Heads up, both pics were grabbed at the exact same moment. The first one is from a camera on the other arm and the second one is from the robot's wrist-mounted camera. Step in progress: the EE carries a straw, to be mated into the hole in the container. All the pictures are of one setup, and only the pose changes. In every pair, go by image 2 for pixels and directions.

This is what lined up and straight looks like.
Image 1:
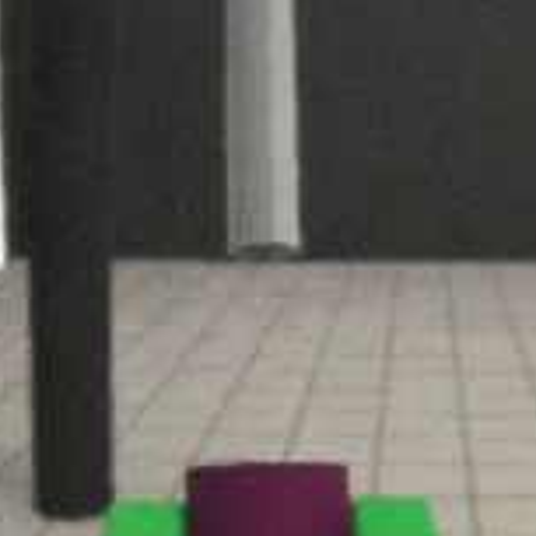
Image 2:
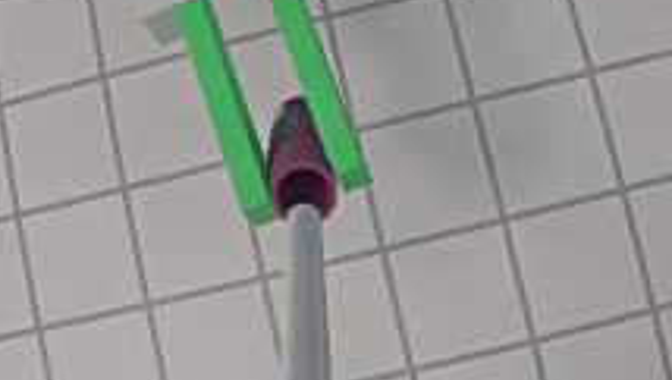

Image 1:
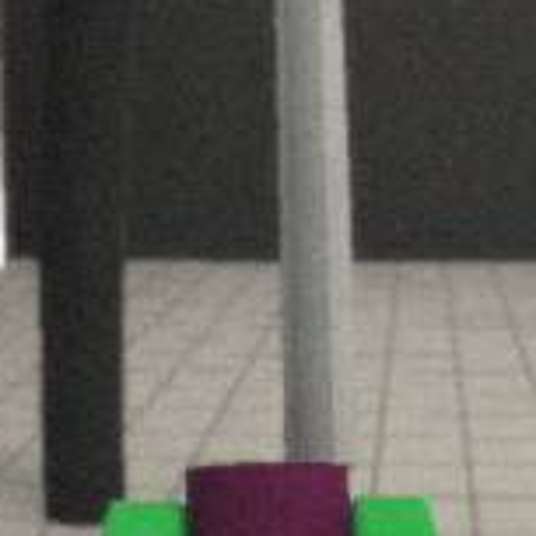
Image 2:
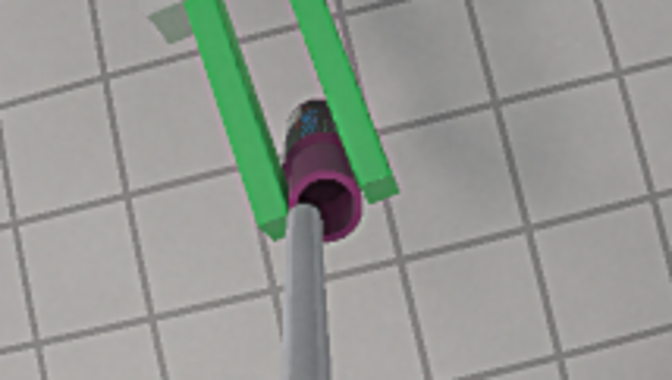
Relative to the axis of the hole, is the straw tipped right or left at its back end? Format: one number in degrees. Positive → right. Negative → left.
0
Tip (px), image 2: [304, 220]
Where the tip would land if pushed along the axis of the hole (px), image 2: [304, 220]

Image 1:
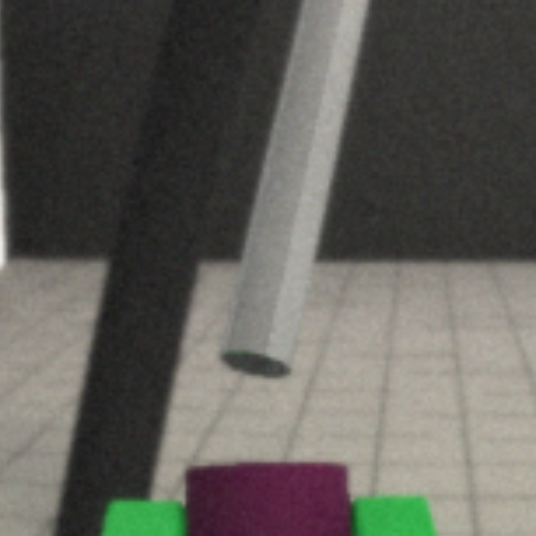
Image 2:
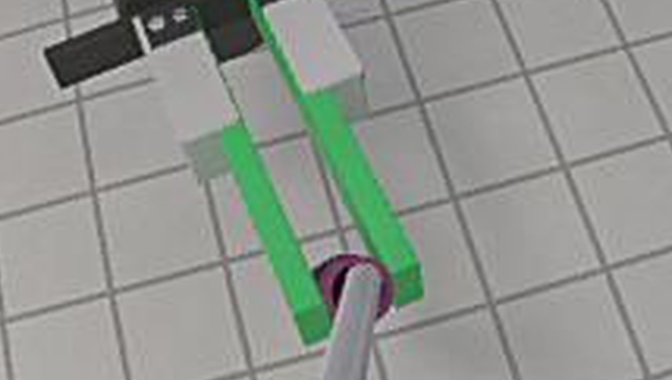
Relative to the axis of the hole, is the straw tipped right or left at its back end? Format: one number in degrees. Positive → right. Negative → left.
-8
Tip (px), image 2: [364, 279]
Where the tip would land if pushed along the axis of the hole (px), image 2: [359, 280]

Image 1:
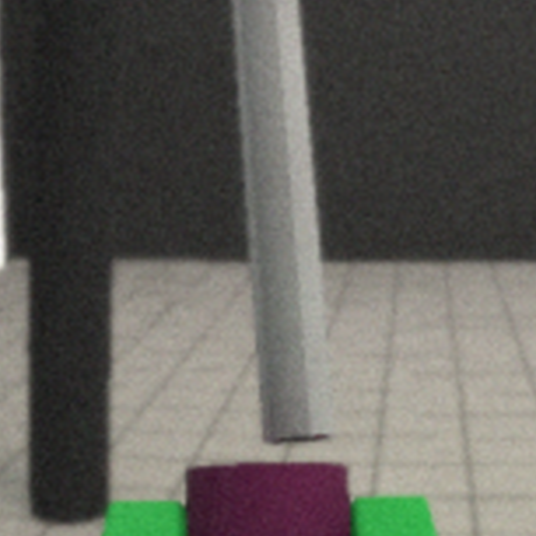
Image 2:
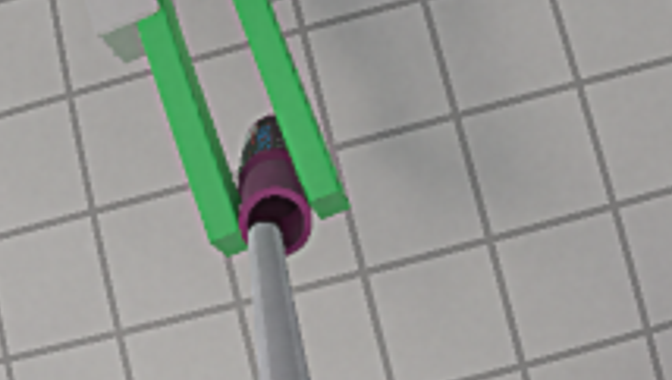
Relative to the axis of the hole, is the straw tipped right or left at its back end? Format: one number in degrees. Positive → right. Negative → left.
3
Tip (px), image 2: [264, 238]
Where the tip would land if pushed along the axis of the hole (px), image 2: [264, 234]

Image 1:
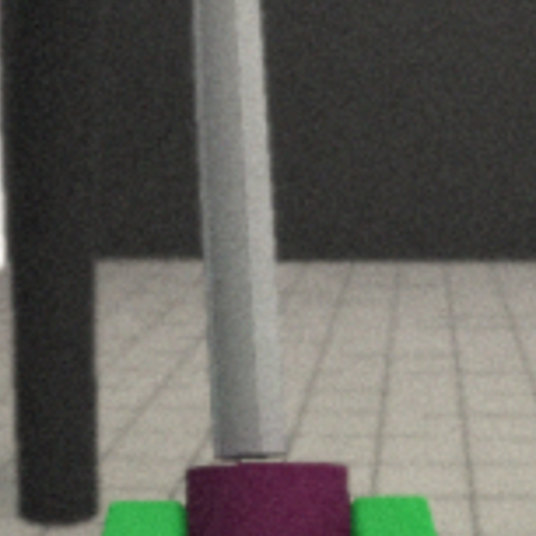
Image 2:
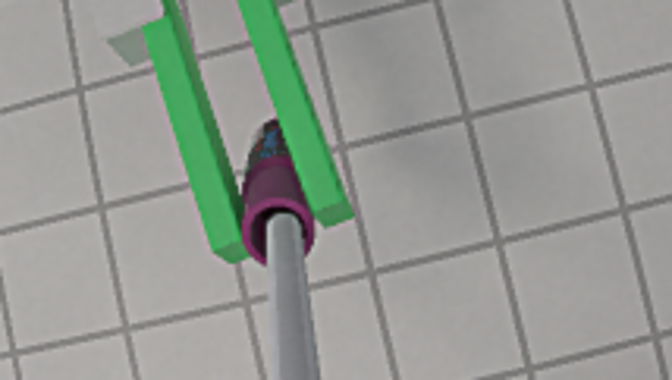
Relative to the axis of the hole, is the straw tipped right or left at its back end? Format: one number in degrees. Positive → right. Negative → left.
2
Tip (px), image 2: [283, 229]
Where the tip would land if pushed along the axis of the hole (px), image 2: [283, 228]
